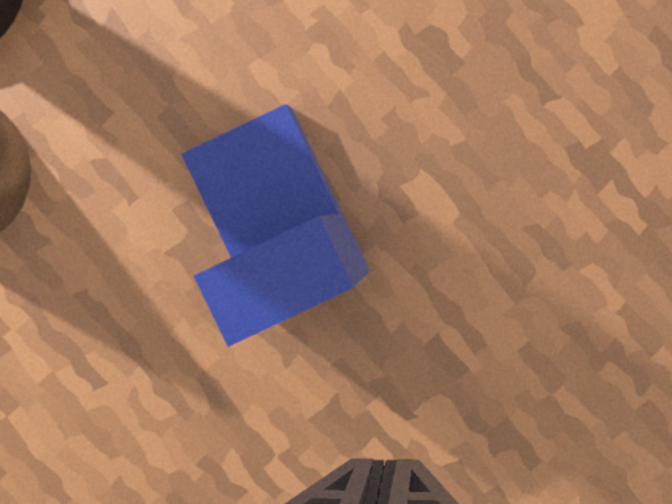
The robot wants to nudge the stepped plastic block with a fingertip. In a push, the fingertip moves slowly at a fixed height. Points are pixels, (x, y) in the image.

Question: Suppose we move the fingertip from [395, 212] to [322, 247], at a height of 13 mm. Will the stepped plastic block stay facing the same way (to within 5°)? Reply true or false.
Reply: false
